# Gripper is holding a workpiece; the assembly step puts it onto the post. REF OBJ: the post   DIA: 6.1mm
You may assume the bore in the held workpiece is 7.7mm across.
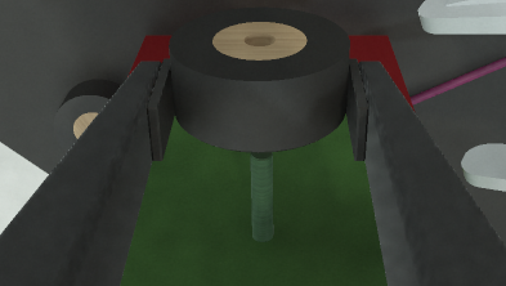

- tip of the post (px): (261, 153)
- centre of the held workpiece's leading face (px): (260, 107)
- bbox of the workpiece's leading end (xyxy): [174, 69, 346, 154]
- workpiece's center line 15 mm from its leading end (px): (260, 54)
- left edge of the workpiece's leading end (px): (175, 108)
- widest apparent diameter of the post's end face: 23 px
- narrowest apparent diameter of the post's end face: 12 px
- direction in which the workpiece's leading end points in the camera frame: [0.00, 0.88, 0.48]
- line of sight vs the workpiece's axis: 60.4°
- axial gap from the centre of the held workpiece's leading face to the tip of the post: 14.9 mm
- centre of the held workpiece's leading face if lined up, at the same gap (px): (260, 104)
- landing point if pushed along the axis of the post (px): (261, 156)
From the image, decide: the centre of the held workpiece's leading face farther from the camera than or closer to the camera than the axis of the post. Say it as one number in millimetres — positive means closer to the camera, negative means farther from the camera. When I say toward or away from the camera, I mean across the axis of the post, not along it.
+1.4
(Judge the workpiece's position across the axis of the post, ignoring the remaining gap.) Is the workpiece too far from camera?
No
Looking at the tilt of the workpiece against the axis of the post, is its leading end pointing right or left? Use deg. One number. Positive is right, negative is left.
0.0
